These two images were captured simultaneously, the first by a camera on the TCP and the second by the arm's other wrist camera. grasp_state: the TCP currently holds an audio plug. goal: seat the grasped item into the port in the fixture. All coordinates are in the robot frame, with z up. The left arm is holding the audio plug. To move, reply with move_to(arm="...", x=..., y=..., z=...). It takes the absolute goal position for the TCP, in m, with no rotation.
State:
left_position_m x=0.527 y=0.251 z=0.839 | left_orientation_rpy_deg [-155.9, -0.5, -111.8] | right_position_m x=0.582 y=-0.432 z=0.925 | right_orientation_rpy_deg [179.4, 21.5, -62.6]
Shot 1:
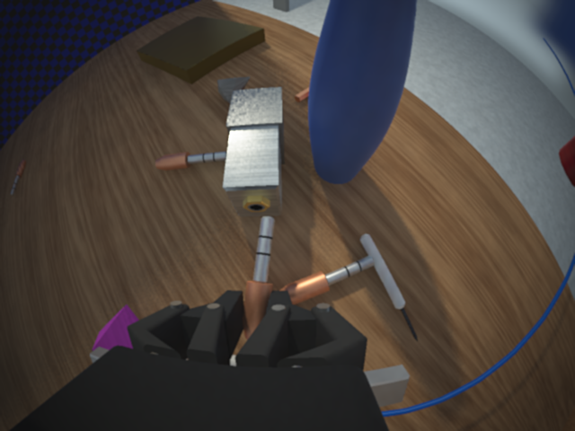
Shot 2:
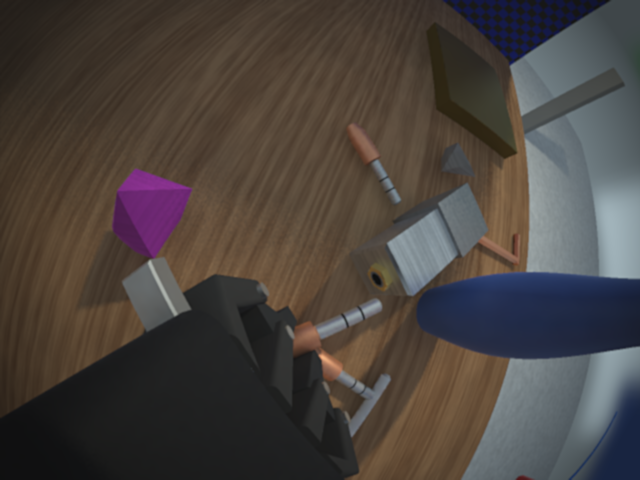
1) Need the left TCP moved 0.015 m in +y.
move_to(arm="left", x=0.527, y=0.266, z=0.839)
